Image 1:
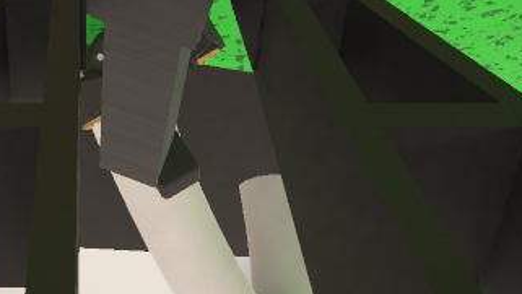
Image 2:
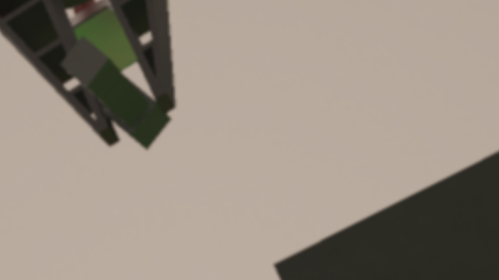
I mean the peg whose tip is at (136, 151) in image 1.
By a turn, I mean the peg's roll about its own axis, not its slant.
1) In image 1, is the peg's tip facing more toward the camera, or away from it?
Away
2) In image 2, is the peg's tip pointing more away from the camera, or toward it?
Toward
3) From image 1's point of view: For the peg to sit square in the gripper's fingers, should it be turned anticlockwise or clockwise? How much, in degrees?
Anticlockwise, 22 degrees
